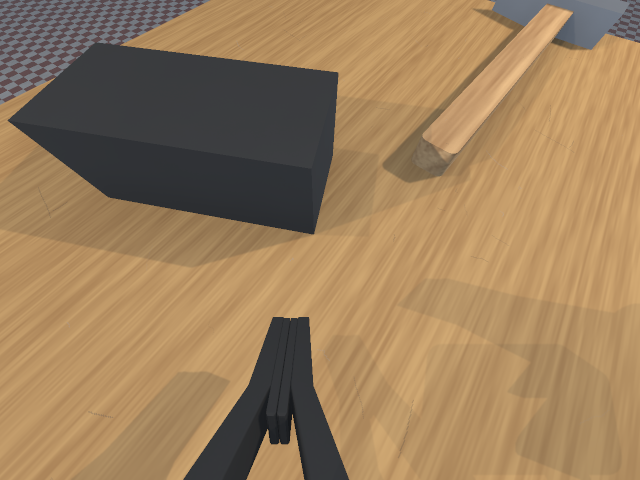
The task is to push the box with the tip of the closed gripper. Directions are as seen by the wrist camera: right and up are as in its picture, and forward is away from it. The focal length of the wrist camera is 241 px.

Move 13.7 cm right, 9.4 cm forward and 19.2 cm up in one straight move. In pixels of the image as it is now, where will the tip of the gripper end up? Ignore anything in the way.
[486, 31]

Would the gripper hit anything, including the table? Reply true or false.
false

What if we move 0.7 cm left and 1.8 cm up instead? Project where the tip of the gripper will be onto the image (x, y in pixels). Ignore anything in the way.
[272, 283]

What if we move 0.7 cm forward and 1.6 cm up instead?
[293, 284]

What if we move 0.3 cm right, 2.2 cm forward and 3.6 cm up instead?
[303, 235]

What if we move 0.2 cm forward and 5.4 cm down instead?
[292, 470]

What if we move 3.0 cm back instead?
[276, 377]

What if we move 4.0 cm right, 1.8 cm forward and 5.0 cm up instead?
[387, 202]
